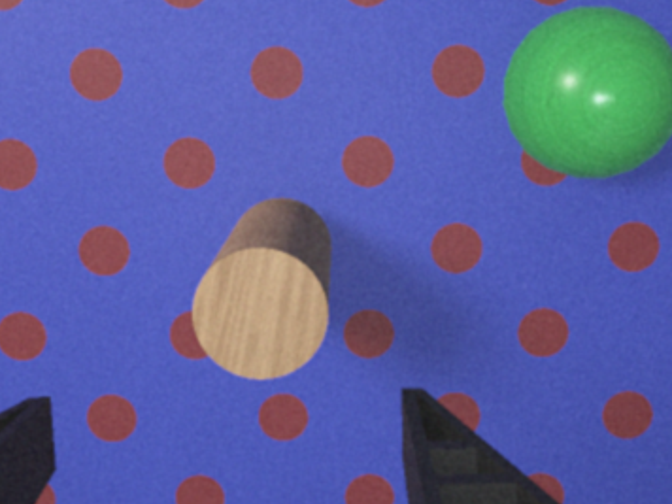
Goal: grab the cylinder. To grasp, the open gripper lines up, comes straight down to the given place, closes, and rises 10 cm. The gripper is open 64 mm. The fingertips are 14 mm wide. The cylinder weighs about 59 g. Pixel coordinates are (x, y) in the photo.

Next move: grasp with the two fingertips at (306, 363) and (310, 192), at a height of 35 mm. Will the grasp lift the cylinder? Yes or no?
Yes
